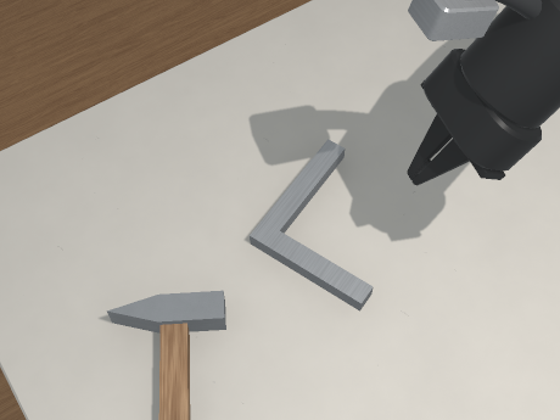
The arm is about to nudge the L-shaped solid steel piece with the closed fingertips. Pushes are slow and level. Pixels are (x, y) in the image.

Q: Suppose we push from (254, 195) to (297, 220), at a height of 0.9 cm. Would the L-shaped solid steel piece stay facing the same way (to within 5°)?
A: Yes

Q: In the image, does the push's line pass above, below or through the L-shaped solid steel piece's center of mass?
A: Through it
